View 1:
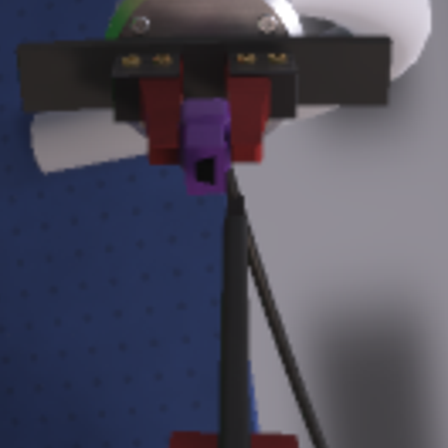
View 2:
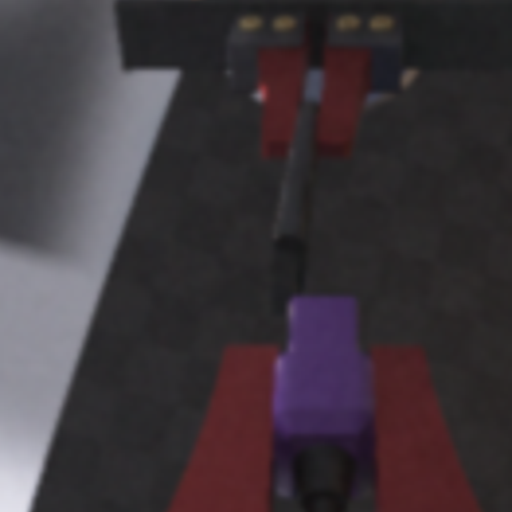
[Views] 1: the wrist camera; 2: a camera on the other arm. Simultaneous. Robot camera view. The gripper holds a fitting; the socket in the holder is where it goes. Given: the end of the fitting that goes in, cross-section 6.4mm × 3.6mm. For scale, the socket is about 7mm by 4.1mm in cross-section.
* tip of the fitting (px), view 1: [235, 207]
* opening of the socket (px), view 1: [205, 170]
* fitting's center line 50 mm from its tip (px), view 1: [234, 388]
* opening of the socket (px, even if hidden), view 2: [324, 331]
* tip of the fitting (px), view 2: [283, 299]
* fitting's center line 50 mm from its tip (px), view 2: [303, 166]
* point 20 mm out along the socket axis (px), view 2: [324, 251]
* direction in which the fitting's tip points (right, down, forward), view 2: [-0.04, 0.43, -0.90]
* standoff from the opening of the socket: 11.3 mm
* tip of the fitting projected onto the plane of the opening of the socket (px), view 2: [280, 348]
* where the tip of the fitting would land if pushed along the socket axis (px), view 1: [233, 181]
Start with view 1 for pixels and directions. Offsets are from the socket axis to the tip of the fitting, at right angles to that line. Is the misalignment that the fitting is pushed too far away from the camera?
Yes
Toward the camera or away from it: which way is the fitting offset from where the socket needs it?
Away
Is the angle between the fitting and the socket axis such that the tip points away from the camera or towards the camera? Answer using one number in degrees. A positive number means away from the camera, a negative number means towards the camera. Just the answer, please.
-5
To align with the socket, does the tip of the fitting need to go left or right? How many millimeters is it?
left, 5.8 mm
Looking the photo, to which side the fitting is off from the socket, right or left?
Right
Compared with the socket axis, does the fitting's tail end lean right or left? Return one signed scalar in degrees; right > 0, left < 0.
-2
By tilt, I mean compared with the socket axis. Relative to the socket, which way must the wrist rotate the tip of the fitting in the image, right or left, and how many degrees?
Left, 2 degrees
